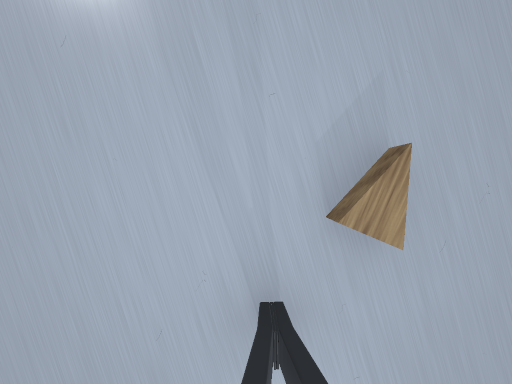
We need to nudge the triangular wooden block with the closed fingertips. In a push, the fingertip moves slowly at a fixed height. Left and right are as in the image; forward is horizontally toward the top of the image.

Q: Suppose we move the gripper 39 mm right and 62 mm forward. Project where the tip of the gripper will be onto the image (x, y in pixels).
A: (347, 197)

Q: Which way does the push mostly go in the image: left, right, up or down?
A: up

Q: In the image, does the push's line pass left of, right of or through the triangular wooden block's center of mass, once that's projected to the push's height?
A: Left of it

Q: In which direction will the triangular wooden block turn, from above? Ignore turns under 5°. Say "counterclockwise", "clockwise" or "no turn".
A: clockwise

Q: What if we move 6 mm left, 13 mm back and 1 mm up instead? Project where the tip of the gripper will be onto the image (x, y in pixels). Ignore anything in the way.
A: (260, 344)

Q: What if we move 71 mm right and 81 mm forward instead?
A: (411, 161)

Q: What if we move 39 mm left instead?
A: (196, 319)

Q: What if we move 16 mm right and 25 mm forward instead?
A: (303, 270)
